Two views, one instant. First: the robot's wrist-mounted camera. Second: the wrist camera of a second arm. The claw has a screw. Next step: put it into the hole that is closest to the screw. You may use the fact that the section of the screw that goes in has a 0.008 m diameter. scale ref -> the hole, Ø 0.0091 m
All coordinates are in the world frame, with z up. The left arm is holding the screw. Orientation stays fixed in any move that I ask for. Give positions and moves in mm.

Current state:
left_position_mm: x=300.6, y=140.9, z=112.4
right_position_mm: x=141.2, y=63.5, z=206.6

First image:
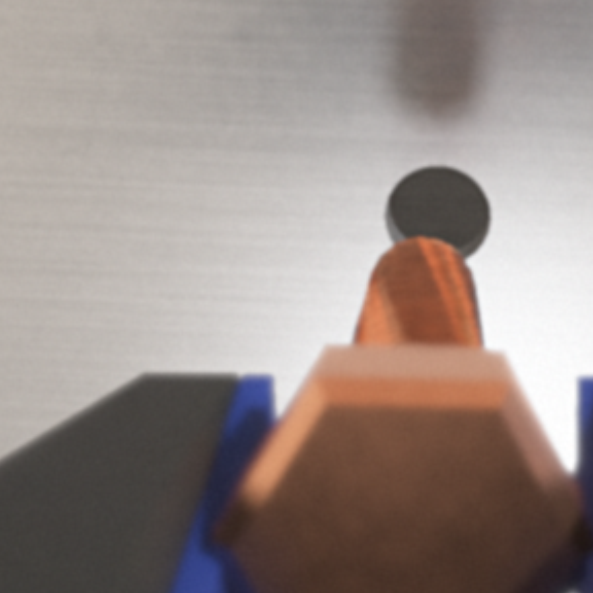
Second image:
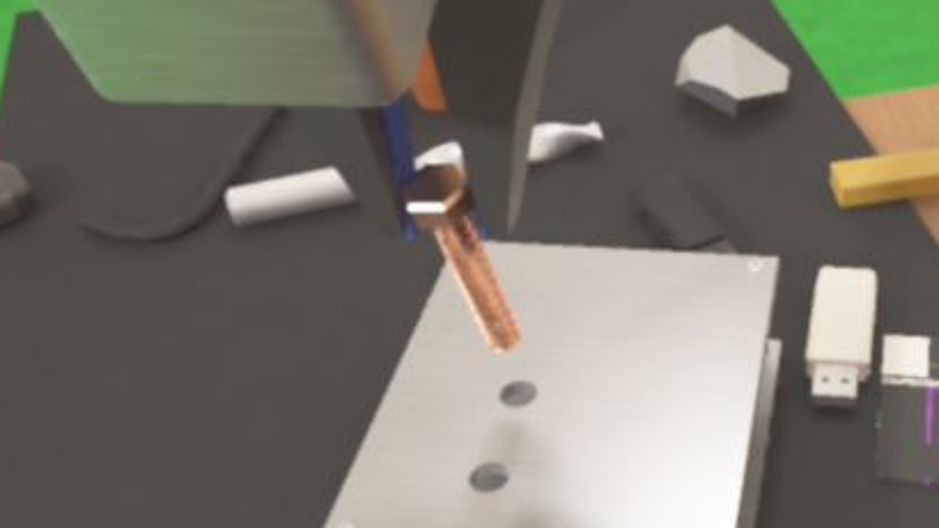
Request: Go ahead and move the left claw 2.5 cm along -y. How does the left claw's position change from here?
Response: x=0.0, y=-25.0, z=0.0
